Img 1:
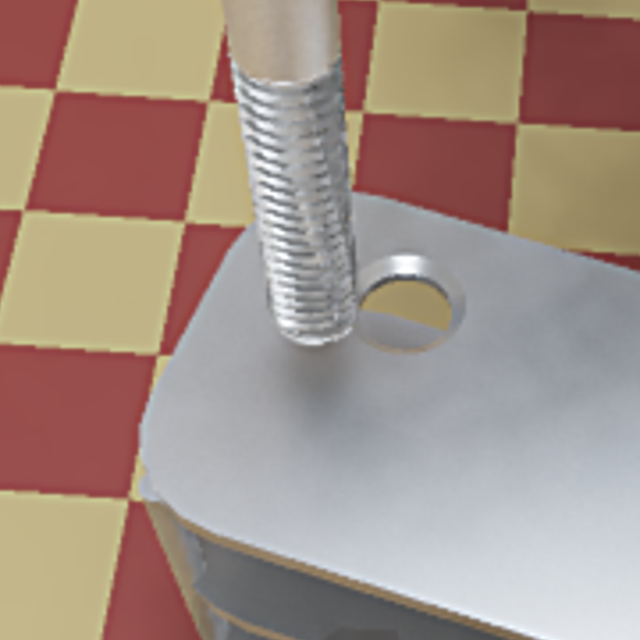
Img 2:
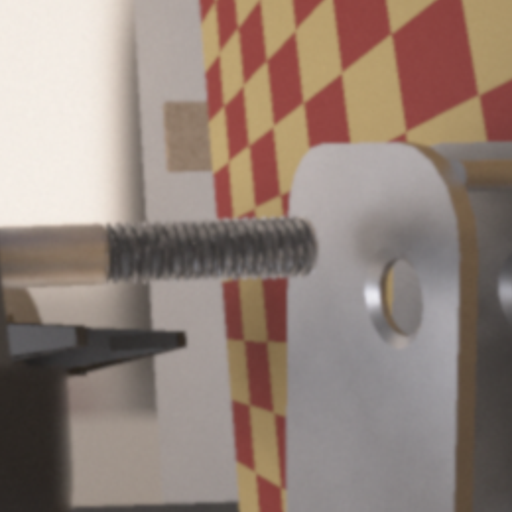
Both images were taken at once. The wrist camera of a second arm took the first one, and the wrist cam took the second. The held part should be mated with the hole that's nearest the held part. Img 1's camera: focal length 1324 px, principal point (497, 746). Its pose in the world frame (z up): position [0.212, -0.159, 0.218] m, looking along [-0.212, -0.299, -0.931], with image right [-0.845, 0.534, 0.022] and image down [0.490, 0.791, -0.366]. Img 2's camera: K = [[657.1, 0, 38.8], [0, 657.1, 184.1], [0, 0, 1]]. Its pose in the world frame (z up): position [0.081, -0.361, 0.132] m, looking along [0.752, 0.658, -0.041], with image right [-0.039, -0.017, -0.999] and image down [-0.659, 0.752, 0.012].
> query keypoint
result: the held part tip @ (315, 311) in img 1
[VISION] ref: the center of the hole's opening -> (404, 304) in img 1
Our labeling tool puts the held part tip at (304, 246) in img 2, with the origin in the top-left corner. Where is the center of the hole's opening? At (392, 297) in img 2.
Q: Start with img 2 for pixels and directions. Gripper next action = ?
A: Swing the held part's rear end 2° to the far side, pivoting on its tip. Shift the held part 9.6 mm toward the bottom of the picture and 11.2 mm to the near side. Then guide it straight in.

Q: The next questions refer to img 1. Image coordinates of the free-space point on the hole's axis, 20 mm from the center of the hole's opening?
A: (398, 198)

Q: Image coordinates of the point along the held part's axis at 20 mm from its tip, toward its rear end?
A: (301, 193)

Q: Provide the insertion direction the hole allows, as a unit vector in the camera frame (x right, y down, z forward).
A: [-0.02, 0.37, 0.93]

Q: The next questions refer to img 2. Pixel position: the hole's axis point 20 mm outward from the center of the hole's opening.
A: (279, 299)

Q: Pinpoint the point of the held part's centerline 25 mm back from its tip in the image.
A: (178, 250)

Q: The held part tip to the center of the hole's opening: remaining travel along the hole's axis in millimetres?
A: 9.8 mm

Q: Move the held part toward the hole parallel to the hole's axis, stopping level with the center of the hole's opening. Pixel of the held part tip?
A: (354, 245)

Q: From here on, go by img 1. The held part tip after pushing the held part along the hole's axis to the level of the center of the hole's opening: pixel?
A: (322, 359)

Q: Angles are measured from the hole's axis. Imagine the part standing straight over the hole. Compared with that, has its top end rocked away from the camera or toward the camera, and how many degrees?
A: Away from the camera, 2 degrees.
